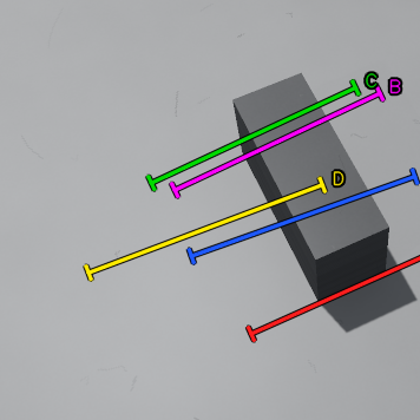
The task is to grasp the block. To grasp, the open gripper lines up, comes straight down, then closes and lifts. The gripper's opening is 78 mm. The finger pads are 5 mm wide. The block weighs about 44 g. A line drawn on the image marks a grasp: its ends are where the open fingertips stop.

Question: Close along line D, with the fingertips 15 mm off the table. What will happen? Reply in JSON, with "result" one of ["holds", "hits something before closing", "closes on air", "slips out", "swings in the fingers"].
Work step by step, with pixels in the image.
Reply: Open fingertips: (88, 272) and (322, 184)
Way in: a finger hits the block at (319, 153).
Answer: {"result": "hits something before closing"}
